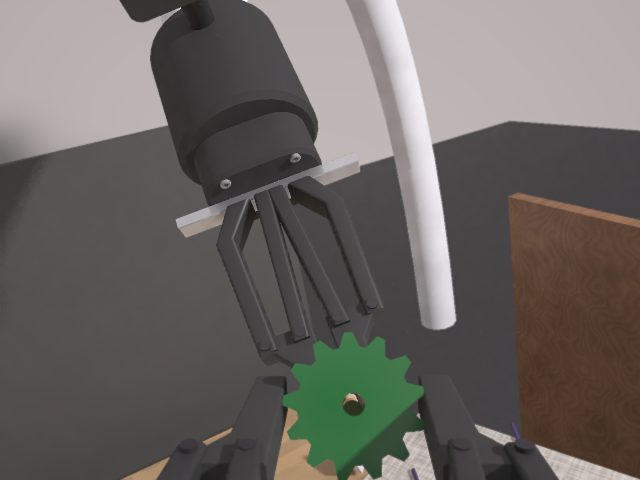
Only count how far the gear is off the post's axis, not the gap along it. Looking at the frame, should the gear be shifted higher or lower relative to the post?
Lower
